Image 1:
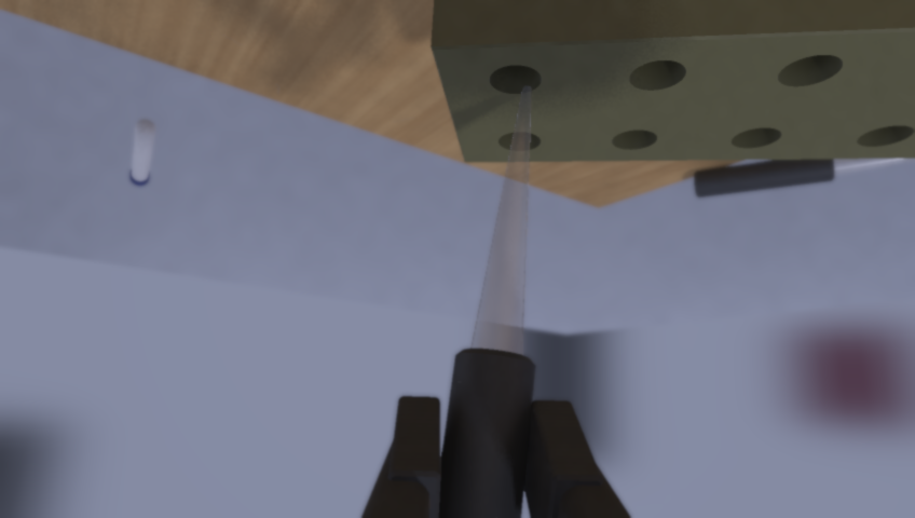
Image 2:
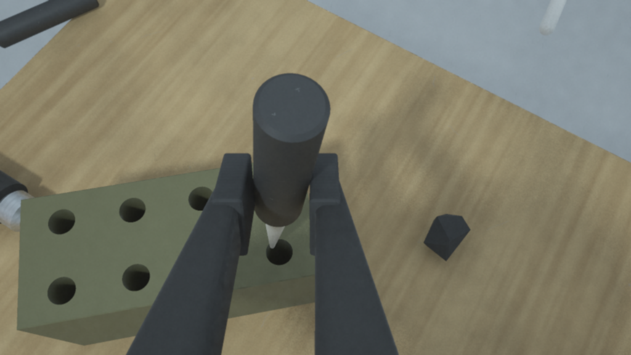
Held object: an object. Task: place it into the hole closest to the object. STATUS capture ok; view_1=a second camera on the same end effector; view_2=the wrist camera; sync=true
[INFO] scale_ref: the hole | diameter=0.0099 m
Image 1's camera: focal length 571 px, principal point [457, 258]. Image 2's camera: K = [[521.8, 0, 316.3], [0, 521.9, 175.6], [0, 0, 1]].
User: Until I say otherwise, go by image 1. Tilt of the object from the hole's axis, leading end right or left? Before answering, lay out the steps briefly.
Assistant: Leading end at [527, 88]
50 mm back along its center line: [497, 344]
If it were straight, that would be at [521, 348]
The difference has a component of 24.2 px left
At about 5.92 px/mm, that's 24.2 / 5.92 = 4.1 mm
Its rear end leans asin(4.1 / 50) = 5° that way, so its leading end points right
Answer: right
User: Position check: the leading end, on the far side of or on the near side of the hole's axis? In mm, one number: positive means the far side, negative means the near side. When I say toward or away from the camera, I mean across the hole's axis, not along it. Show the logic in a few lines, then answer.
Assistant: Image 1: leading end at [527, 88], hole at [515, 80]
Image 2: leading end at [272, 246], hole at [279, 252]
Let g be the gap along the axis, d the offset away from image 1's camera, and s the offset to the right in image 1
s ≈ 2.3 mm
In image 1 it looks 1.5 mm out along the axis: 0.85 g + 0.53 d - 0.01 s = 1.5
In image 2 it looks 2.6 mm out along the axis: 0.26 g + 0.97 d + 0.05 s = 2.6
Solving: g = 0.2 mm, d = 2.5 mm
Answer: 2.5
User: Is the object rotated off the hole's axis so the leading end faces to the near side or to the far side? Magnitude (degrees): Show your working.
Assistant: If it were straight, the object would be seen about 59° from end-on
It's seen about 56° from end-on
Its rear end leans 59 - 56 = 3° to the near side, so its leading end points to the far side
Answer: far side, 3°
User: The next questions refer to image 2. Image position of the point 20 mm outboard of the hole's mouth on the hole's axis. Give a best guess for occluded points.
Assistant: [276, 236]
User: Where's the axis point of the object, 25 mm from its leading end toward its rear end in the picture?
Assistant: [274, 228]
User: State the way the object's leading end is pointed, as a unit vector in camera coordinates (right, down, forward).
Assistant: [-0.11, 0.35, 0.93]
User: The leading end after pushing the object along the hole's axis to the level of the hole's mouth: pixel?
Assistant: [272, 246]
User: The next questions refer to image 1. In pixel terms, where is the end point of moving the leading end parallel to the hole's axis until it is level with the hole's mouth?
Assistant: [527, 87]
